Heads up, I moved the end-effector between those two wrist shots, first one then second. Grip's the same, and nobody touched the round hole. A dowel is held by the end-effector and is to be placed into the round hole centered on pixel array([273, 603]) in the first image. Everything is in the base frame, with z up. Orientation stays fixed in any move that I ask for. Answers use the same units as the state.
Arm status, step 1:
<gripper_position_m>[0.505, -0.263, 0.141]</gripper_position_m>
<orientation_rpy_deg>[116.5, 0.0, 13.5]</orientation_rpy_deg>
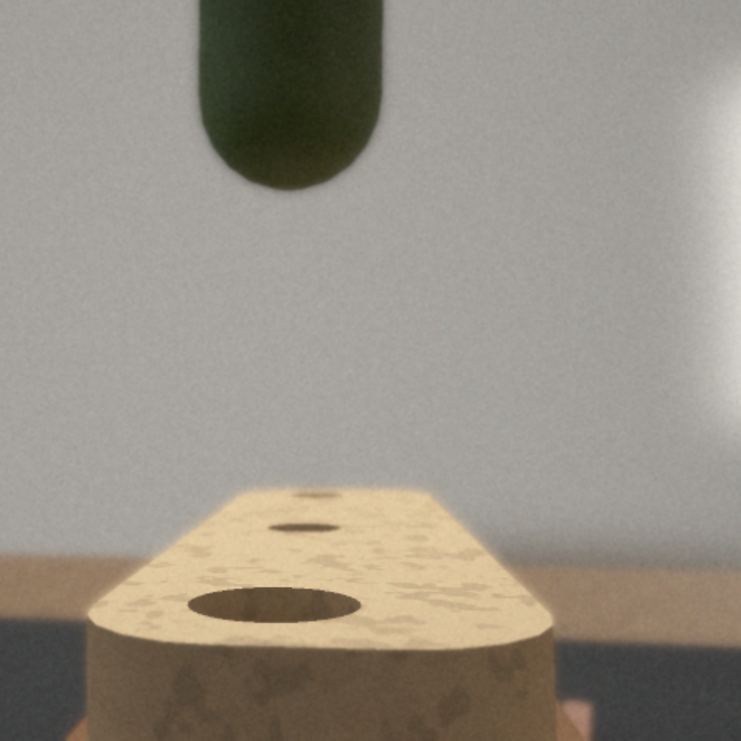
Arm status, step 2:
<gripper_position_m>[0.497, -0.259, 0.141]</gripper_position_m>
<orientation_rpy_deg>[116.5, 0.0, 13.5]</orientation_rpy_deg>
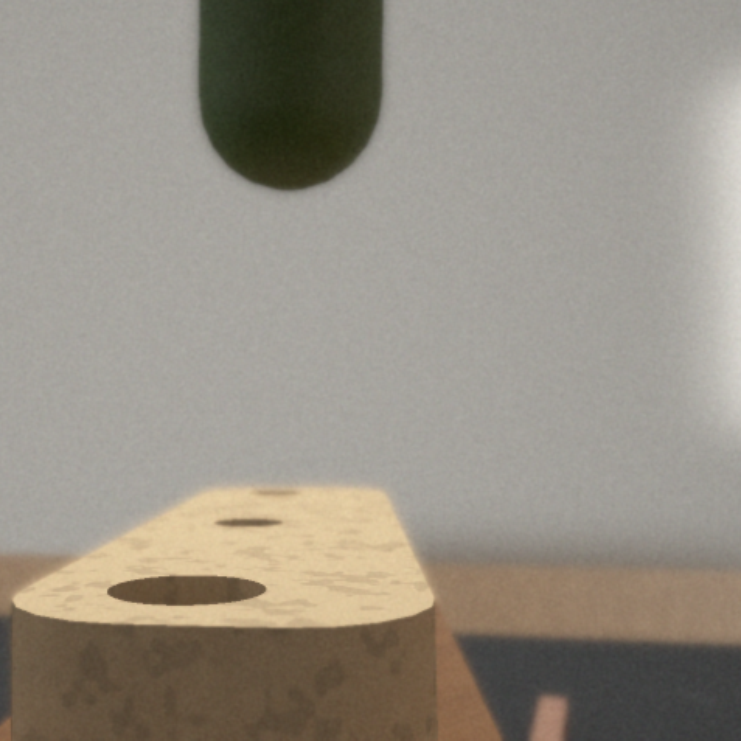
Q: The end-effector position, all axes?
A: [0.497, -0.259, 0.141]
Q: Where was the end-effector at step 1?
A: [0.505, -0.263, 0.141]
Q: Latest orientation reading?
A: [116.5, 0.0, 13.5]
